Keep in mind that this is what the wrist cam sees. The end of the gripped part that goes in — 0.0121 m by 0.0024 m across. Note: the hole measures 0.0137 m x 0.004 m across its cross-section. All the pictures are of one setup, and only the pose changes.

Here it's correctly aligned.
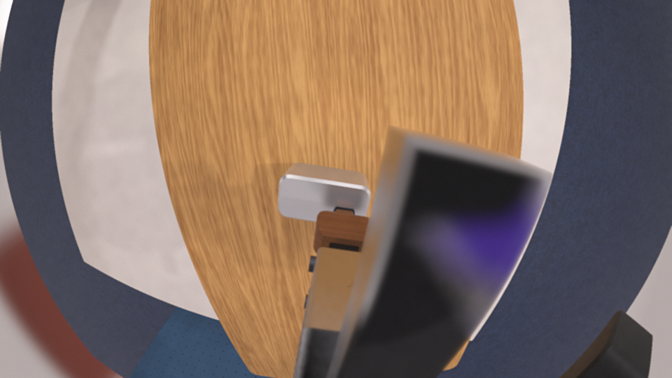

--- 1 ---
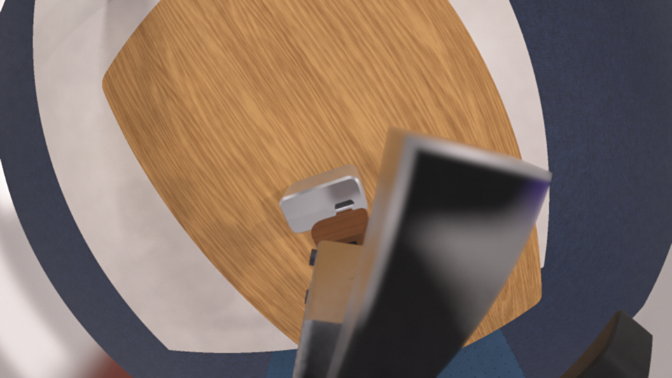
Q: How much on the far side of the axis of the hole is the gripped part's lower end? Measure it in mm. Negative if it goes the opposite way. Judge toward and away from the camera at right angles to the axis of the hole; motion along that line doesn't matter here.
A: 0
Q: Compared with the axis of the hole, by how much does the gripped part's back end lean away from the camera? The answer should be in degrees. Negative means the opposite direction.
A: 0
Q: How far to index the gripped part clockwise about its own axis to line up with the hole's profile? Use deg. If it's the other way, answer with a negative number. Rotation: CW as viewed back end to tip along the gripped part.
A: 0
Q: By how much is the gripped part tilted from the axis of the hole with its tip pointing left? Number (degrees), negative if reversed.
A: 0
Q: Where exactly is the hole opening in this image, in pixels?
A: (343, 204)
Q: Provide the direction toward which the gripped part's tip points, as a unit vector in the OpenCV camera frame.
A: [0.04, -0.34, 0.94]

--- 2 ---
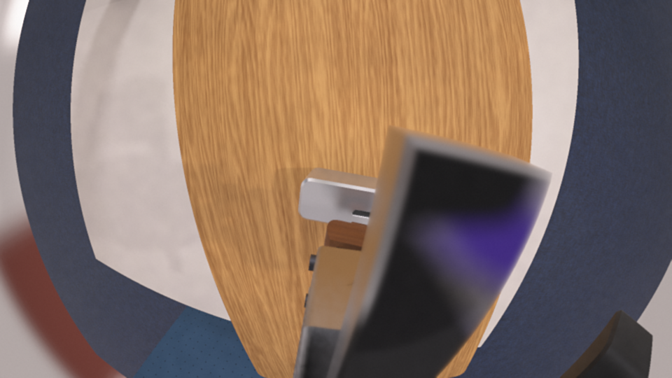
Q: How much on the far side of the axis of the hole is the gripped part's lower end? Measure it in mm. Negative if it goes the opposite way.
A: 4
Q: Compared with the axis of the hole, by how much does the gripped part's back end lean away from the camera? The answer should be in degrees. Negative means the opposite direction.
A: -6
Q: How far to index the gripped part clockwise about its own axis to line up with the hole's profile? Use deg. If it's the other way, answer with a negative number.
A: 0
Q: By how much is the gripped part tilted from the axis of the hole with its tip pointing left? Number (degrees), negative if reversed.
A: -6
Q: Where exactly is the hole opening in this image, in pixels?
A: (362, 213)
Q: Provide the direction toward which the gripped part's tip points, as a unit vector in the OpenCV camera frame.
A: [0.20, -0.21, 0.96]

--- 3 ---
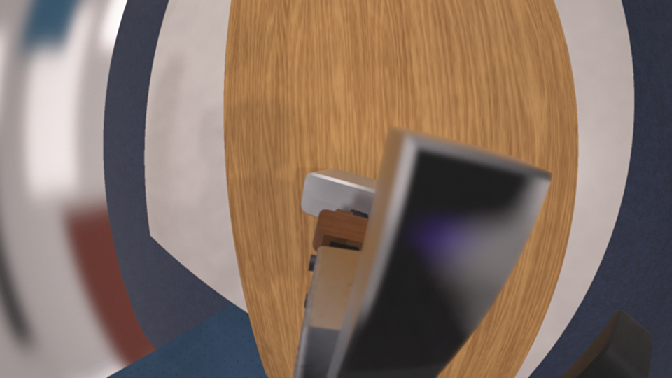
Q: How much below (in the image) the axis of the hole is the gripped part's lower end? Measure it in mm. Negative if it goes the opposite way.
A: -1
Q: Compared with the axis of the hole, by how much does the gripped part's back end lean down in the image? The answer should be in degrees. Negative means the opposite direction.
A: 10
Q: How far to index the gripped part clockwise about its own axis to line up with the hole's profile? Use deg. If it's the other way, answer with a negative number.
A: -5
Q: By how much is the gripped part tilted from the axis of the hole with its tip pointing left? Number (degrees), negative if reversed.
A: 23
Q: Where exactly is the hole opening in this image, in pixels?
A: (358, 214)
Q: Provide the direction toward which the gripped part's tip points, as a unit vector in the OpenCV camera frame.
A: [0.04, -0.33, 0.94]

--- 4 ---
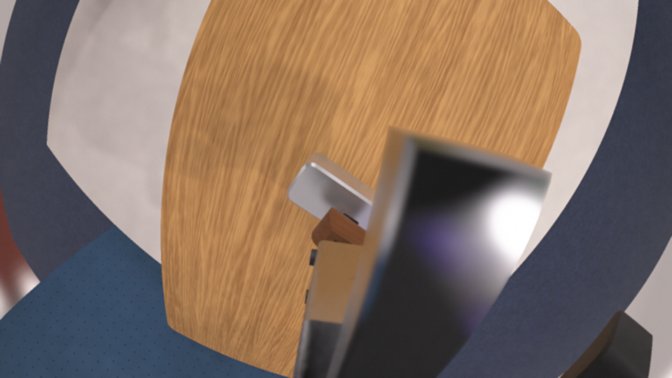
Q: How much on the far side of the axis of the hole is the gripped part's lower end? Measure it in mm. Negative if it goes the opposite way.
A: -2
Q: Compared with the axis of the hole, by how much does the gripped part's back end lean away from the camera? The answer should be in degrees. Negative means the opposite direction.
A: -3
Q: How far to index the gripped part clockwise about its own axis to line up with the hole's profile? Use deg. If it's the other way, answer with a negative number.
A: -1
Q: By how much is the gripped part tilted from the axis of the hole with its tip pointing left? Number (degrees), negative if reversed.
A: 0
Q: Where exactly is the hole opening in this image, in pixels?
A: (349, 220)
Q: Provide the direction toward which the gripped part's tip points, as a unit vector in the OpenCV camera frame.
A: [0.04, -0.28, 0.96]
